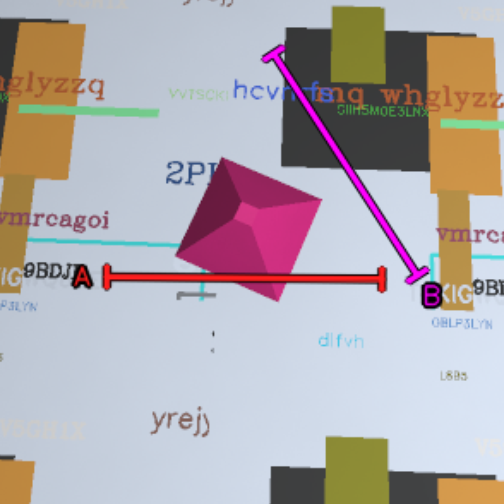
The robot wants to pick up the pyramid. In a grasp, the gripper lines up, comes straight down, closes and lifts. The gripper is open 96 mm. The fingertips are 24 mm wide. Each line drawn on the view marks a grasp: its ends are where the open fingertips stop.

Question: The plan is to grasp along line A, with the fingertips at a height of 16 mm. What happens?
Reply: It slips out of the fingers as they lift.
